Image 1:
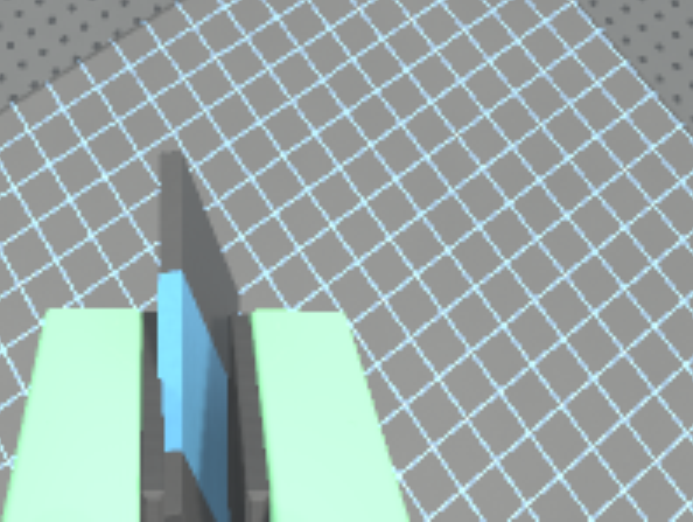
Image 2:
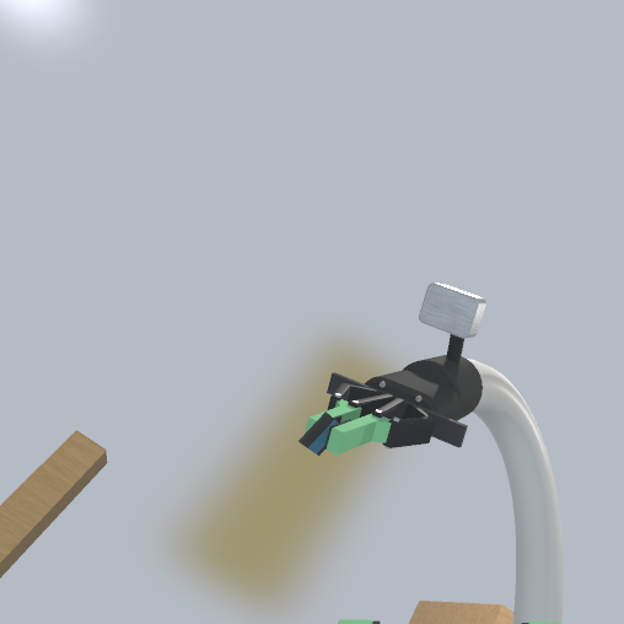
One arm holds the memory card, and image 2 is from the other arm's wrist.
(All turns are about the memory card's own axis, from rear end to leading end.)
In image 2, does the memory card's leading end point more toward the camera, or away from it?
toward

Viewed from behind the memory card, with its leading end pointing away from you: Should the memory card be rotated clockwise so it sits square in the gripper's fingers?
yes

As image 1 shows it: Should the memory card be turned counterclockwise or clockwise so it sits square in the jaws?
clockwise

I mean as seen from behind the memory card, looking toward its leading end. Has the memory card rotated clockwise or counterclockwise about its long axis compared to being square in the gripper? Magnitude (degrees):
16 deg counterclockwise

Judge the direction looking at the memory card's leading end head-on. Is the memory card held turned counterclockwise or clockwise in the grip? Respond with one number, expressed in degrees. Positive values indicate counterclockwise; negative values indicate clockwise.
-16
